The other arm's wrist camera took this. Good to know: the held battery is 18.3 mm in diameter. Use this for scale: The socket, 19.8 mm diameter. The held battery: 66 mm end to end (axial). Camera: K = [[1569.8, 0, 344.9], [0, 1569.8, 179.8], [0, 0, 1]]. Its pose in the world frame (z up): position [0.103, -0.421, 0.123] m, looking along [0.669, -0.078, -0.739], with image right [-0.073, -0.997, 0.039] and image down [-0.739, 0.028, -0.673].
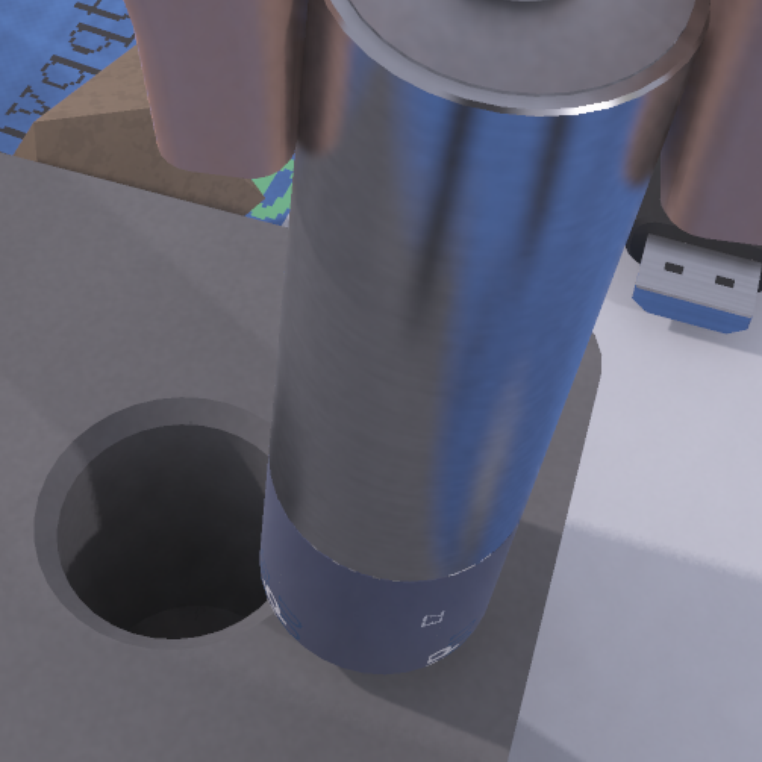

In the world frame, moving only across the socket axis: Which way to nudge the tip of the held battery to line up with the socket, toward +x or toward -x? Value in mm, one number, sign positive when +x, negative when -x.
6.5
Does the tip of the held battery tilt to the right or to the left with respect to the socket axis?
left
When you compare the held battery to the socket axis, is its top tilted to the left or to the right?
right
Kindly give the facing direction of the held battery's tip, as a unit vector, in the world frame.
[0.08, 0.04, -1.00]
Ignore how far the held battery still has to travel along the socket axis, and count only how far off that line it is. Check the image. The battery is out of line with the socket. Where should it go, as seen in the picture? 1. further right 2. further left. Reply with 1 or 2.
2
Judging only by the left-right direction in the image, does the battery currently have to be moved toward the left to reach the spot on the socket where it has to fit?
Yes
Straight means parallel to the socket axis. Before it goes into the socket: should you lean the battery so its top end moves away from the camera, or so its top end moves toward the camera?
away
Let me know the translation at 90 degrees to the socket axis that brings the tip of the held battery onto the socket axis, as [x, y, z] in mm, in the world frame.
[6.5, 15.5, 0.0]
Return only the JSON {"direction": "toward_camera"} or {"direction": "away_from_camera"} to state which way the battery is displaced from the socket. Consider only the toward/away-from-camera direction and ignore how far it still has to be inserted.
{"direction": "toward_camera"}
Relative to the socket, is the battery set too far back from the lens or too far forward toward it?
Too far forward toward the lens, 5.6 mm.
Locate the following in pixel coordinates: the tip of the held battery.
[377, 560]
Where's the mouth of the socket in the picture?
[178, 515]
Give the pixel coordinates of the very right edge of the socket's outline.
[299, 516]
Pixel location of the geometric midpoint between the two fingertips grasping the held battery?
[482, 120]
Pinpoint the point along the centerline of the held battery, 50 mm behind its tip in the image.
[468, 161]
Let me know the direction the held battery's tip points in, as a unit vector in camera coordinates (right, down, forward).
[-0.08, 0.61, 0.79]
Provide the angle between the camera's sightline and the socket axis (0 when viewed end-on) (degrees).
30°
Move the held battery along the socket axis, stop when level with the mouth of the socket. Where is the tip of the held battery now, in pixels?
[375, 579]
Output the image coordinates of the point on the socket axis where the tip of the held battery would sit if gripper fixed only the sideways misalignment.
[176, 496]
